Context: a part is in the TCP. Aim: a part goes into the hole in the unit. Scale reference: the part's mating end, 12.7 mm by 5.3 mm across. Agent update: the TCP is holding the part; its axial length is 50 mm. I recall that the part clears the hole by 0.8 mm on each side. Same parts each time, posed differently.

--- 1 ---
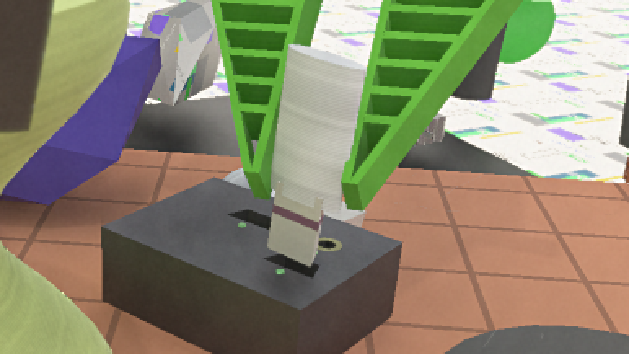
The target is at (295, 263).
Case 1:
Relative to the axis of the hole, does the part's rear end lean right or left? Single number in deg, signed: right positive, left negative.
3
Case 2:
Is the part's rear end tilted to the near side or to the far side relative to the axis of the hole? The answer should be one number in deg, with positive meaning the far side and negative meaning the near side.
-3
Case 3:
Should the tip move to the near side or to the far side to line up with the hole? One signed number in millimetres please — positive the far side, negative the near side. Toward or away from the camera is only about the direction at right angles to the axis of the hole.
-2

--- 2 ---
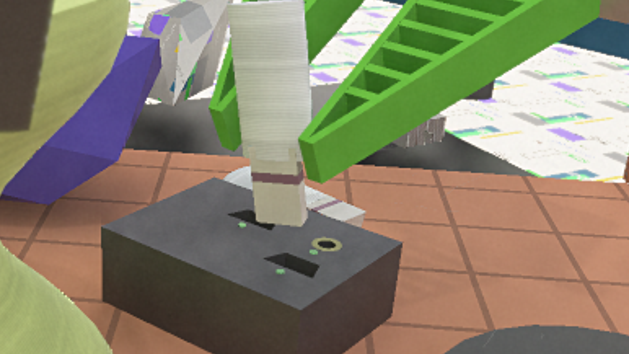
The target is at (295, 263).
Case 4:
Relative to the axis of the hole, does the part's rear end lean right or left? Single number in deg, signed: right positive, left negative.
-10
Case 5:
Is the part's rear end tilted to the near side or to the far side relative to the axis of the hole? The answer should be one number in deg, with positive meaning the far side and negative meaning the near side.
7
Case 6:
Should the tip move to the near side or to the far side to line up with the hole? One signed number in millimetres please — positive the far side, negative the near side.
3

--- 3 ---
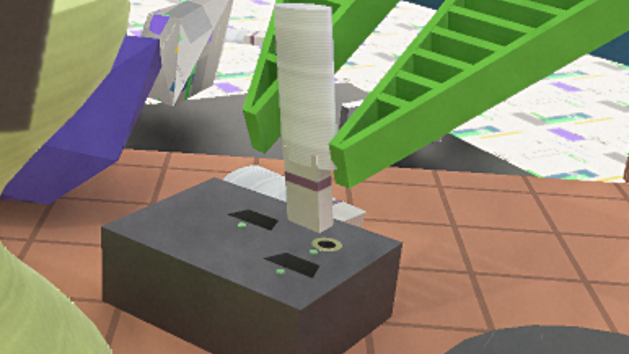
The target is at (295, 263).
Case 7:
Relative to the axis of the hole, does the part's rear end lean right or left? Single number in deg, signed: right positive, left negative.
-8
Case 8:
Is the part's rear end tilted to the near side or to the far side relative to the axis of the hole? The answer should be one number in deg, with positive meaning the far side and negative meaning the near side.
4
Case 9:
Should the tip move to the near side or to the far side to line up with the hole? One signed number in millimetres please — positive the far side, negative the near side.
2

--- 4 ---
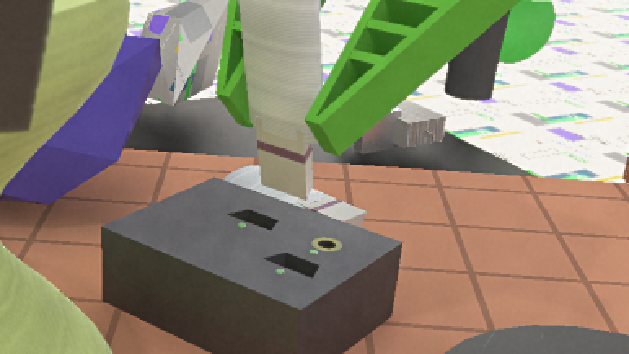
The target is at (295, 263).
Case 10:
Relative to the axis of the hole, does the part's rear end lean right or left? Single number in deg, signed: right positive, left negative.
-7
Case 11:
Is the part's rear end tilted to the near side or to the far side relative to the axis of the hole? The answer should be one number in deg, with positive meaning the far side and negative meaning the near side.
-13
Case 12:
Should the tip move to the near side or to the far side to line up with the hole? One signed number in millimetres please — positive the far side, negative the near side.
4

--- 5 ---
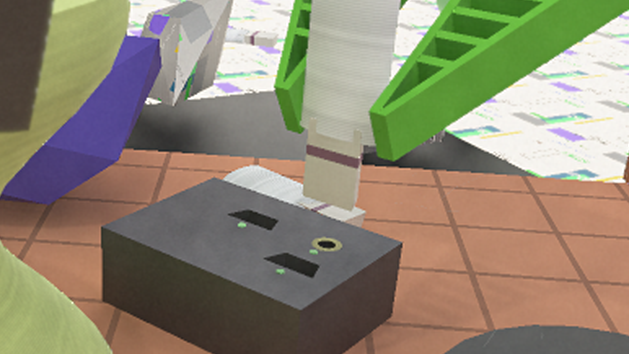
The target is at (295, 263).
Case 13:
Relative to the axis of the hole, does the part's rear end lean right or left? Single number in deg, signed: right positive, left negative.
0
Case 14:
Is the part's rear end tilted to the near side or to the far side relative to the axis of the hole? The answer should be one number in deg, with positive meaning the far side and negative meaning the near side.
0
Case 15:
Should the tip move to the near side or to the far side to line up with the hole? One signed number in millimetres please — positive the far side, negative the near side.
11

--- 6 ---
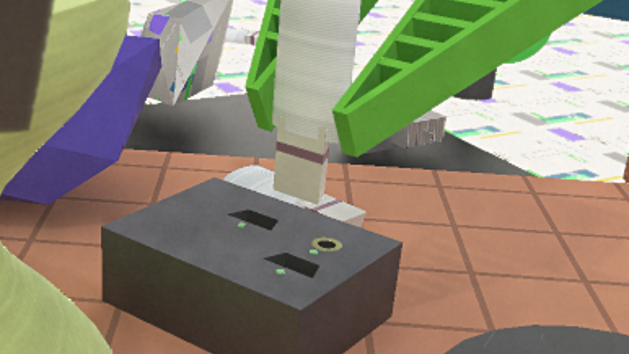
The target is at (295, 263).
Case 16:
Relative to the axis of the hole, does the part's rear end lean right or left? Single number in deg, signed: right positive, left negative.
0
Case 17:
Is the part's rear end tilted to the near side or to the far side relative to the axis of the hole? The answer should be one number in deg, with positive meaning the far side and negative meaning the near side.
0
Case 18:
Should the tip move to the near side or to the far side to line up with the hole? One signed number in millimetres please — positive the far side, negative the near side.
0
